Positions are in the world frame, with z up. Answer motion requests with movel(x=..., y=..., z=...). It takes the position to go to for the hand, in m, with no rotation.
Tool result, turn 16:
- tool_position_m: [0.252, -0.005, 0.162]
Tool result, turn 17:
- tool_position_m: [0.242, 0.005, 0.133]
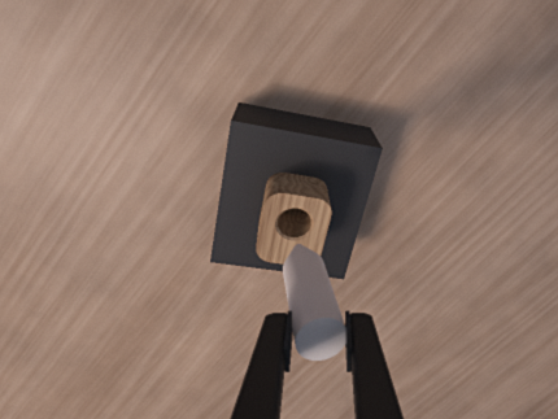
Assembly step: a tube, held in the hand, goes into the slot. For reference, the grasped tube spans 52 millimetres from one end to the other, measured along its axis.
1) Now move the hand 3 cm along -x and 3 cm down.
movel(x=0.212, y=0.005, z=0.103)
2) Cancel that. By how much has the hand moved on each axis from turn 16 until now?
[-0.010, 0.010, -0.029]
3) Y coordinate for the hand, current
0.005
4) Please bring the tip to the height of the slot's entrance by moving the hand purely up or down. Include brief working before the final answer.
Now at [0.242, 0.005, 0.133]
Move by [0.000, 0.000, -0.037]
x: 0.242 + 0.000 = 0.242
y: 0.005 + 0.000 = 0.005
z: 0.133 - 0.037 = 0.096
Answer: movel(x=0.242, y=0.005, z=0.096)
